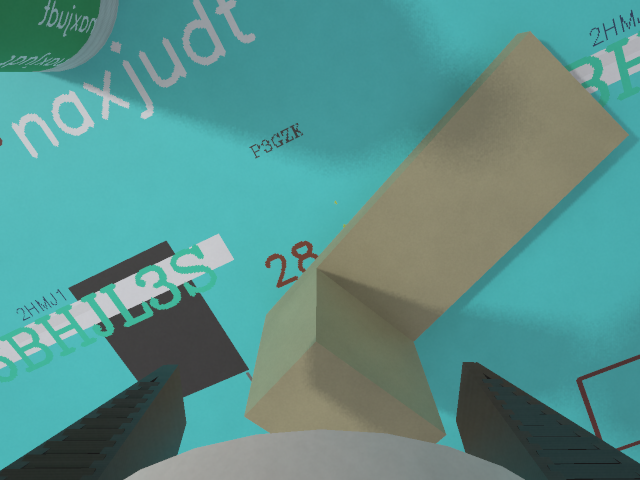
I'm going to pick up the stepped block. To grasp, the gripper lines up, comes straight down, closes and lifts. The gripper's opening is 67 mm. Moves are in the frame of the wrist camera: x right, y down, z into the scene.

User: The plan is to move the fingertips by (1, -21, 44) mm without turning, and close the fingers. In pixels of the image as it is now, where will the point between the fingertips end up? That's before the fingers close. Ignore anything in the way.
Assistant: (322, 286)

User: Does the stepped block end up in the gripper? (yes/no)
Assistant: no

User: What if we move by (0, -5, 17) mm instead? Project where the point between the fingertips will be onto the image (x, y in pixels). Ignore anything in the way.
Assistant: (320, 354)

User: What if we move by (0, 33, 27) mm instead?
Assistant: (319, 473)

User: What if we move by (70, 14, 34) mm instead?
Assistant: (542, 402)

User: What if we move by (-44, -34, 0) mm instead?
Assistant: (141, 252)

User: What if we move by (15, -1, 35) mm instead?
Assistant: (366, 353)

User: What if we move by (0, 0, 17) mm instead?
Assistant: (320, 372)

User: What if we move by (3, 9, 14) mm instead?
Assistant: (333, 409)

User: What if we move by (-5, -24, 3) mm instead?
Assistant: (302, 293)
